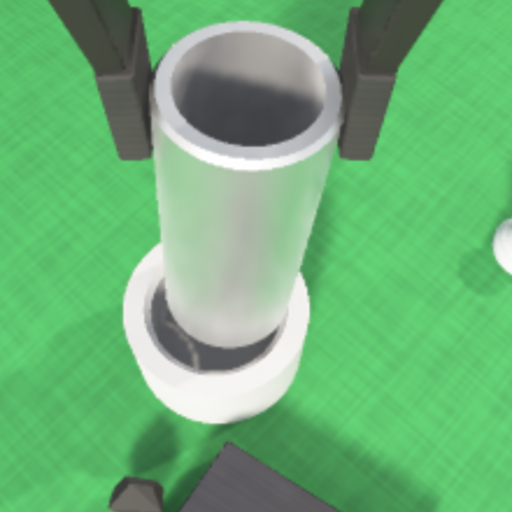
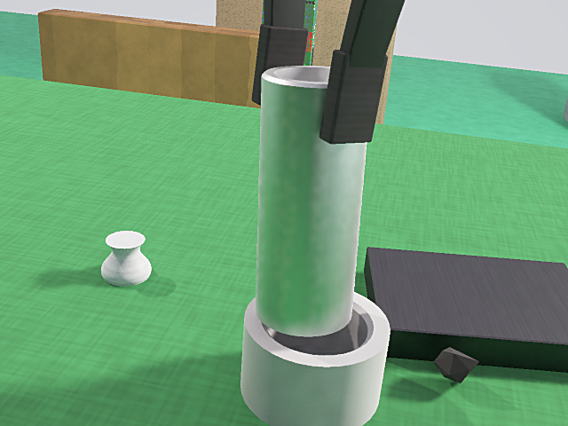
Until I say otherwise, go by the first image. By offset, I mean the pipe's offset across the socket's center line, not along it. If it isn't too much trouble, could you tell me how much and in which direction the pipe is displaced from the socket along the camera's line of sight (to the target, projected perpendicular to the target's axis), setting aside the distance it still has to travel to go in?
3.9 mm away from the camera
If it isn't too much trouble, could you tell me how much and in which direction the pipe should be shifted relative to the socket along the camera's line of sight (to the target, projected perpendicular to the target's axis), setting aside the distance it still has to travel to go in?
3.9 mm toward the camera
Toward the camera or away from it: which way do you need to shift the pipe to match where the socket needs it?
Toward
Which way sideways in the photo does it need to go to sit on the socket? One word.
left
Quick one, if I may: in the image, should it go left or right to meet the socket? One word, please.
left
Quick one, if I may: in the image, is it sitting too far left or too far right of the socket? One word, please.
right
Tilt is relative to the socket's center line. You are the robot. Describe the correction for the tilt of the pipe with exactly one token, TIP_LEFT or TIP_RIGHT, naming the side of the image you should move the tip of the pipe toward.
TIP_RIGHT
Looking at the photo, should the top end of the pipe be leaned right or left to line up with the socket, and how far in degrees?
Left, 3.6°
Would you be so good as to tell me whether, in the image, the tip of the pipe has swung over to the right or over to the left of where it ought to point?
It has swung 3.6° over to the left.
